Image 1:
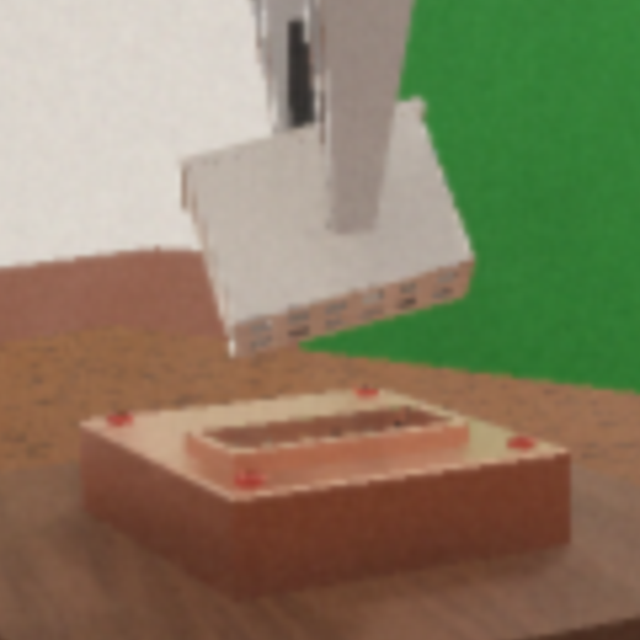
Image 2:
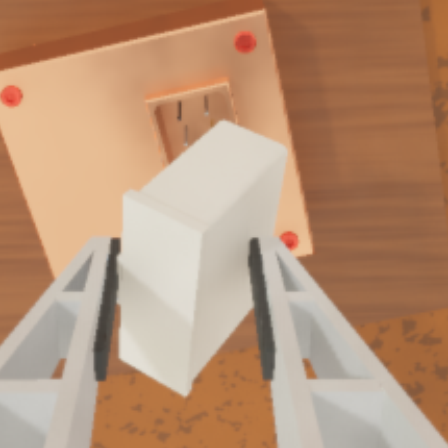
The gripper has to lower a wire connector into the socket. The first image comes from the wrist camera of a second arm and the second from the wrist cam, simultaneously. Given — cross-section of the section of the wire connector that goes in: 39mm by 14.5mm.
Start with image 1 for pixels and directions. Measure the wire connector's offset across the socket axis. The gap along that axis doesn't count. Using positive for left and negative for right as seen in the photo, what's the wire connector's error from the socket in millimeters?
-4.2 mm

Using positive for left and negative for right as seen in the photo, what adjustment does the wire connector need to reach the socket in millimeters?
+4.2 mm

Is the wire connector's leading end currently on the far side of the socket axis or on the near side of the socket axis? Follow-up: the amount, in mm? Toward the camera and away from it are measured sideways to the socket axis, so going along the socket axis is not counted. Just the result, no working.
5.2 mm to the near side

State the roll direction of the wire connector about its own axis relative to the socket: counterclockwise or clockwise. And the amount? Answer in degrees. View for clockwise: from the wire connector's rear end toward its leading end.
21° clockwise

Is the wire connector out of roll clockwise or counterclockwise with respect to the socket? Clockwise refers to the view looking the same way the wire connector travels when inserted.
clockwise

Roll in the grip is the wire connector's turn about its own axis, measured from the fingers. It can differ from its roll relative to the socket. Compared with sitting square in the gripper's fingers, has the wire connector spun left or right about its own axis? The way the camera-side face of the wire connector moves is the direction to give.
left

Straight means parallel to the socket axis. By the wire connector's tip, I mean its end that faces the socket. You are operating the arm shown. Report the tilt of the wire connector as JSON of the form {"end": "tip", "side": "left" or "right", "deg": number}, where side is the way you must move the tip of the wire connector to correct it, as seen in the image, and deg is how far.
{"end": "tip", "side": "left", "deg": 17}

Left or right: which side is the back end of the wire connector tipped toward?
Left

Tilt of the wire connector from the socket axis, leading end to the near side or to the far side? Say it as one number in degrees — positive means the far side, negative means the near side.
-31

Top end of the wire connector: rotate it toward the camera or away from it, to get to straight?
Toward
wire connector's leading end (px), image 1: x=353, y=310
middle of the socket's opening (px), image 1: x=327, y=426
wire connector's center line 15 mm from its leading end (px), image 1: x=325, y=227
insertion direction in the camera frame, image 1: [0.01, 0.99, 0.13]
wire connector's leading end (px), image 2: x=242, y=212
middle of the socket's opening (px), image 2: x=209, y=181
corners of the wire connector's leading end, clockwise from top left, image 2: x=220, y=117, x=289, y=146, x=263, y=297, x=204, y=267
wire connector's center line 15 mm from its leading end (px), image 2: x=201, y=255
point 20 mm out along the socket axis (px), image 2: x=211, y=225
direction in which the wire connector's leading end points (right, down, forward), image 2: [0.53, -0.48, 0.69]
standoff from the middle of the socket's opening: 19.6 mm
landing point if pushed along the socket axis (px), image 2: x=237, y=169
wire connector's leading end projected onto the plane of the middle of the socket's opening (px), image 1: x=354, y=432

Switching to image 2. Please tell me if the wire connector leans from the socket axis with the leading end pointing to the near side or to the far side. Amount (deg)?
7° to the near side

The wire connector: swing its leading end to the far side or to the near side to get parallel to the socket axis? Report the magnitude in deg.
7° to the far side
